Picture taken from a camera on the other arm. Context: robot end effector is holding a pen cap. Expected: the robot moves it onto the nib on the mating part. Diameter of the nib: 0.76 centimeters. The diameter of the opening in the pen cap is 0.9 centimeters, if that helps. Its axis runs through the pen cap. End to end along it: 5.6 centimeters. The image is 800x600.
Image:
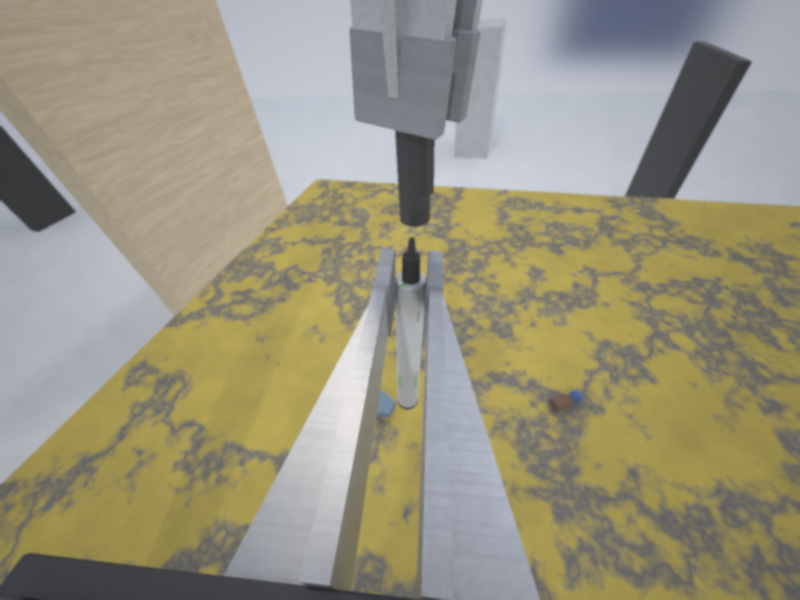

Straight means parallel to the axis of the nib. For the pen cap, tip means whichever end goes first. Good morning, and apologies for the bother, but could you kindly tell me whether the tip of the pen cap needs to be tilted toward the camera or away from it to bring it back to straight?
Away
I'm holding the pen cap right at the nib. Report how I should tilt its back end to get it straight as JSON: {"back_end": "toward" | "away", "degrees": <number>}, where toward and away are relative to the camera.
{"back_end": "toward", "degrees": 4.5}
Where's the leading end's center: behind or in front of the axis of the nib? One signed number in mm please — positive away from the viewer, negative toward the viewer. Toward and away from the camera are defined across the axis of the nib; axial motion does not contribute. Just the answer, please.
6
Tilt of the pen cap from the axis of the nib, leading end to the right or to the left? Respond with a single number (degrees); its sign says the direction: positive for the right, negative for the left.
3.1
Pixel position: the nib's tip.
(411, 238)
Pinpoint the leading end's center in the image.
(415, 220)
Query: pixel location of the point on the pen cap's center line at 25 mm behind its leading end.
(413, 146)
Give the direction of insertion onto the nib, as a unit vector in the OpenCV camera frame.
[0.00, 0.71, 0.71]
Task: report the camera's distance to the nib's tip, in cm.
11.7 cm
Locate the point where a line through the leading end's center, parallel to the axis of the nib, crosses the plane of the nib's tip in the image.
(414, 229)
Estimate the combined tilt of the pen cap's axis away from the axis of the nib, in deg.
5.4°
